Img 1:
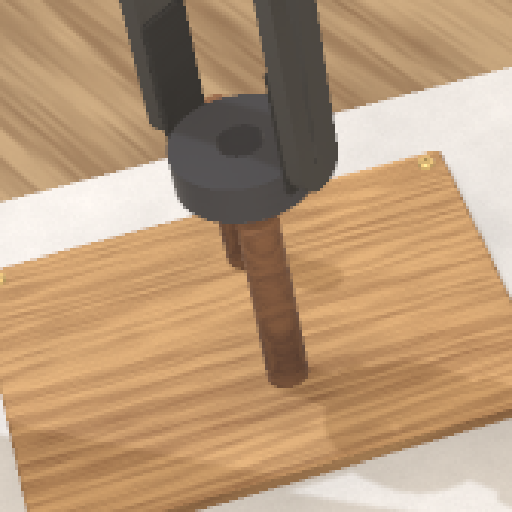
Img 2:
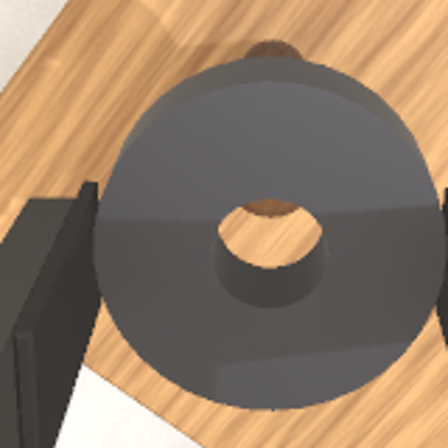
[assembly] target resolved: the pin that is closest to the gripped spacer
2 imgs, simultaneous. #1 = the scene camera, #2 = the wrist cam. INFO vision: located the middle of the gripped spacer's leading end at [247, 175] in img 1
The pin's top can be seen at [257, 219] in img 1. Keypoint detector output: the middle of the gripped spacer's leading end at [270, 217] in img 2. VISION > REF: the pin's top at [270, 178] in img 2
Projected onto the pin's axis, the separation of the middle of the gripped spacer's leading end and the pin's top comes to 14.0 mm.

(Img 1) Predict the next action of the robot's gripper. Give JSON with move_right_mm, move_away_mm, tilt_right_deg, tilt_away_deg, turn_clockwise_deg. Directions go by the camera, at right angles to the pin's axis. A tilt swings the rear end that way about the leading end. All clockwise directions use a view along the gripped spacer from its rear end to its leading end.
{"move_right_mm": 0.3, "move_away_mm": 0.2, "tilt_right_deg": 0, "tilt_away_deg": 0, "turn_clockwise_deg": 0}
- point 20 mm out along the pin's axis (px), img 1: [244, 155]
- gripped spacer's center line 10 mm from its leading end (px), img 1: [240, 142]
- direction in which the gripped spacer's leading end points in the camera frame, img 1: [0.08, 0.78, 0.62]
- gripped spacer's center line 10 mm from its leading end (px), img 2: [269, 252]
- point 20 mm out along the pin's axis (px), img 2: [269, 241]
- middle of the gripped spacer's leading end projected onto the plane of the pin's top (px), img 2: [271, 175]
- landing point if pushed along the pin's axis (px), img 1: [256, 220]
